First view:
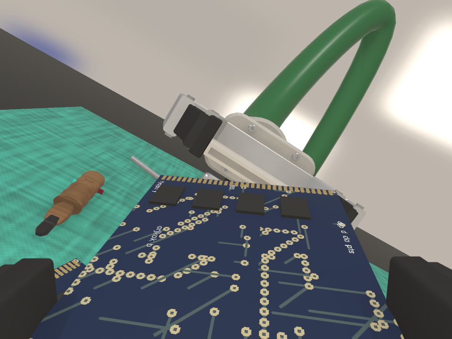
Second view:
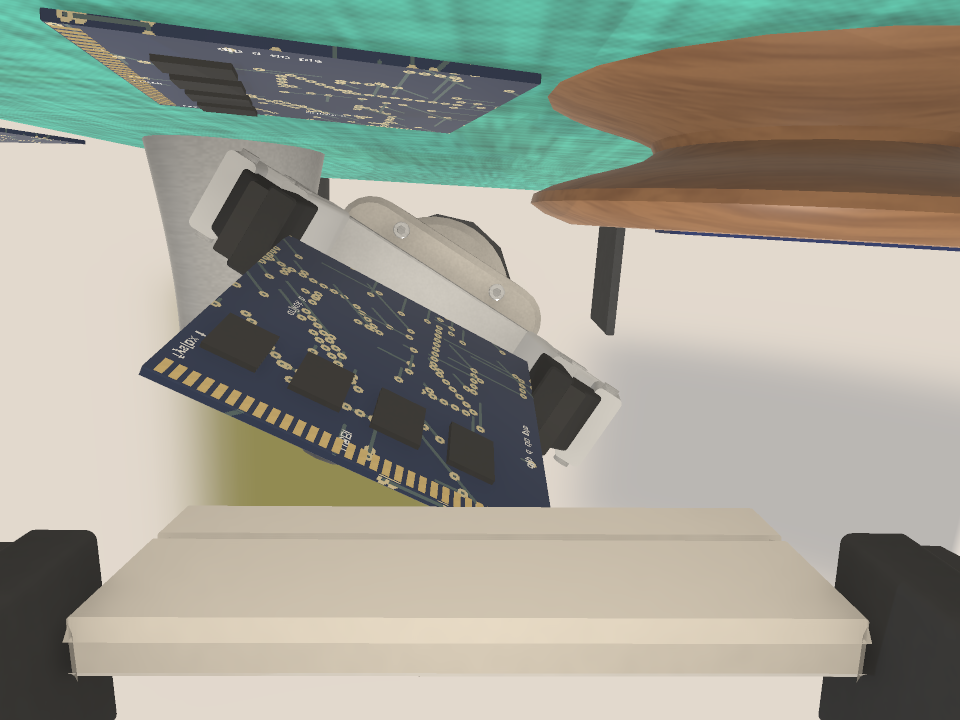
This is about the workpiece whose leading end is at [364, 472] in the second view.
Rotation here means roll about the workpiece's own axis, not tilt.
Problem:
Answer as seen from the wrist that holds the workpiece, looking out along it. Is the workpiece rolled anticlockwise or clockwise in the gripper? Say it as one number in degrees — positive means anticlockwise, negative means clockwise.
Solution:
-2

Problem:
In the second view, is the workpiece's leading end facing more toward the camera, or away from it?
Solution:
Toward

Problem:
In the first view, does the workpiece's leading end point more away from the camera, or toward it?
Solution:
Away

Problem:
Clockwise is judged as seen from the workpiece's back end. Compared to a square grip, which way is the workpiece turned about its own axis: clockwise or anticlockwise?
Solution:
Clockwise
